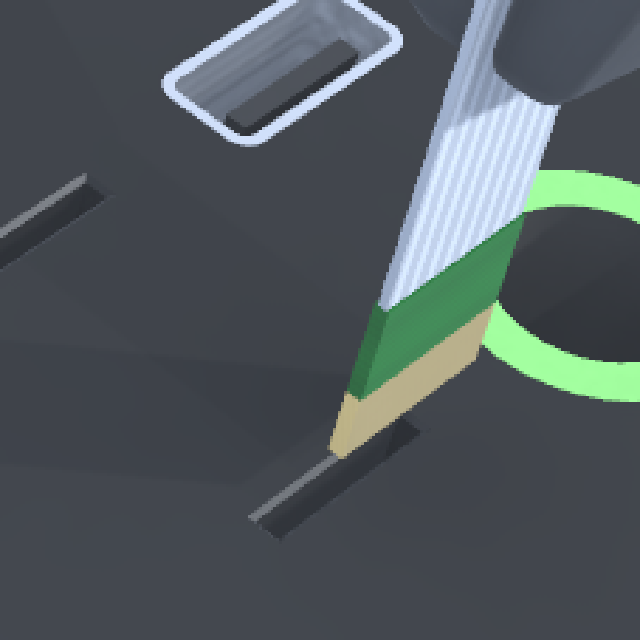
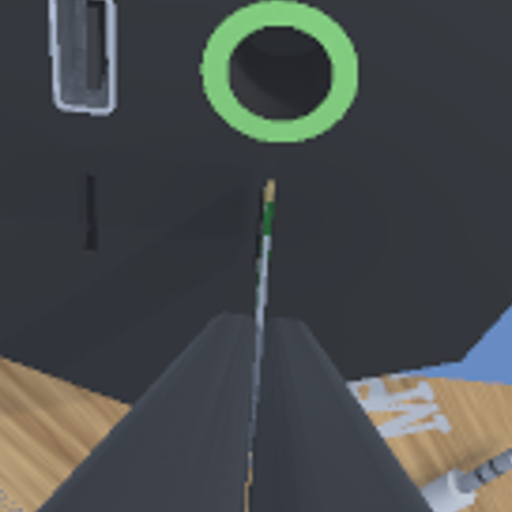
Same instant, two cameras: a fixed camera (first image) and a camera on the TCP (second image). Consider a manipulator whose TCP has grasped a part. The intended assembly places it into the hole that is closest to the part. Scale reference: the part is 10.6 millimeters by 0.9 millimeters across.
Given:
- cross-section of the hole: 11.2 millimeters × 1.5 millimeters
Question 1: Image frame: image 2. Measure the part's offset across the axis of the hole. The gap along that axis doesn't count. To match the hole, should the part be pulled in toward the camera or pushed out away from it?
Pushed out
